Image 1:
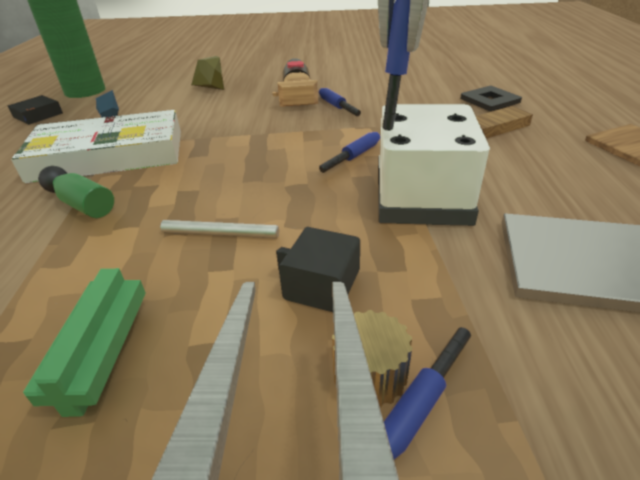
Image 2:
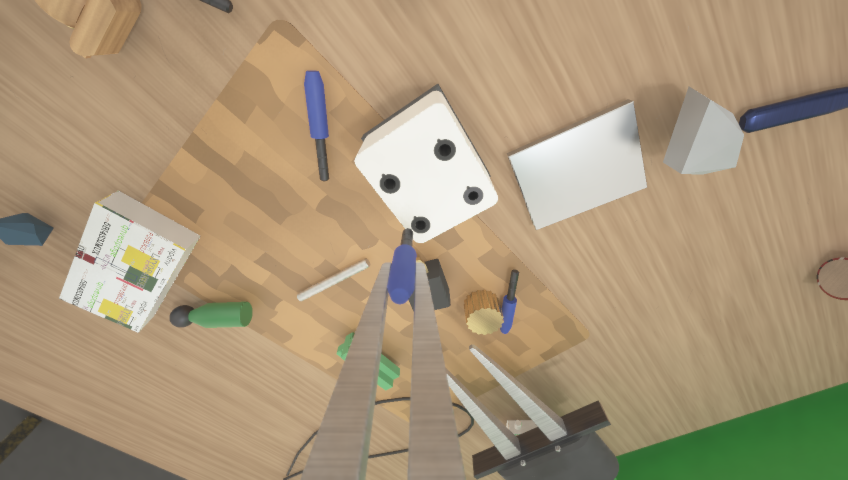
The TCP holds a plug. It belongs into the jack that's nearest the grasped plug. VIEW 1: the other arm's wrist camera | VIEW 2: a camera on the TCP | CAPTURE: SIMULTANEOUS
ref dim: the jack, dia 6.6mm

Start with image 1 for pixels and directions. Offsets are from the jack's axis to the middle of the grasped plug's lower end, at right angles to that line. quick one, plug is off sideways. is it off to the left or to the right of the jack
to the left
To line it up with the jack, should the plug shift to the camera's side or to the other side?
the camera's side
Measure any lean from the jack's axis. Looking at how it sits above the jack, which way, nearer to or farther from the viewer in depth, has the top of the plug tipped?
Away from the viewer
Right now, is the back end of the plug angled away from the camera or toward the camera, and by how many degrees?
Away from the camera, 9 degrees
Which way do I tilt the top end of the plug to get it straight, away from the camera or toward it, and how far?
Toward the camera, 9 degrees
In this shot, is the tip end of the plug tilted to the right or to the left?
It's tilted to the left.
